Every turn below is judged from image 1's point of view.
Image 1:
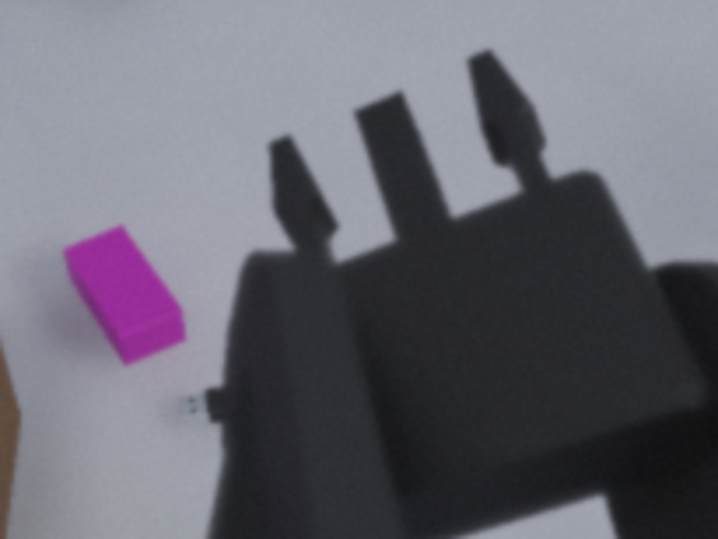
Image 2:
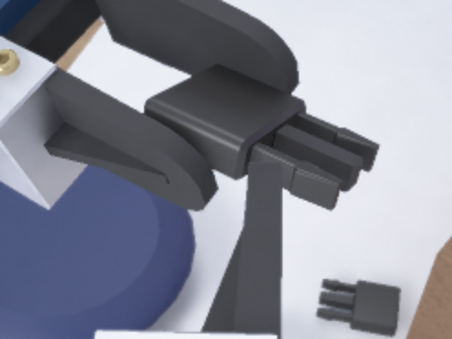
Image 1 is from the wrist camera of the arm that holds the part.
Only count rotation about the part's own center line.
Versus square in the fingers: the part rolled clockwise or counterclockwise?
counterclockwise

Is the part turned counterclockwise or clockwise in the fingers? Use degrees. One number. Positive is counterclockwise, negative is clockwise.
30.7

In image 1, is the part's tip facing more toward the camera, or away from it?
away
